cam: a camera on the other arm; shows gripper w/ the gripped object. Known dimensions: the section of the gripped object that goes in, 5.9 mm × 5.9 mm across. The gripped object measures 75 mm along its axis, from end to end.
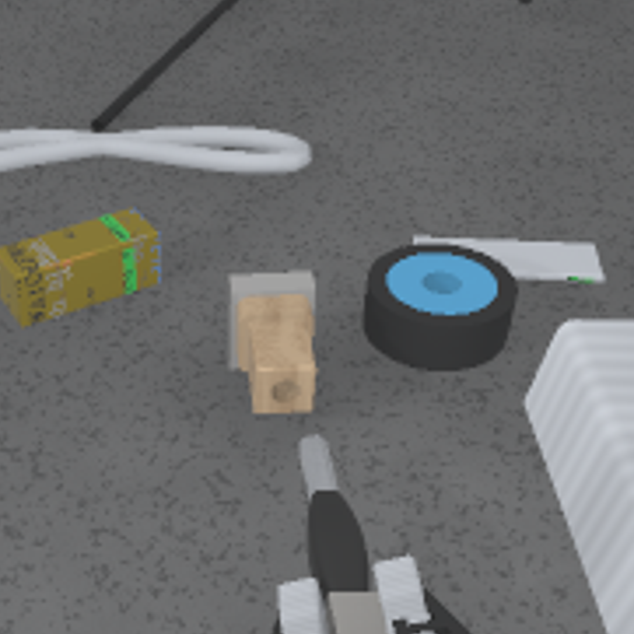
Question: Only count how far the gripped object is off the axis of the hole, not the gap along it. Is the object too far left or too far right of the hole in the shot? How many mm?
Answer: Right, 4 mm
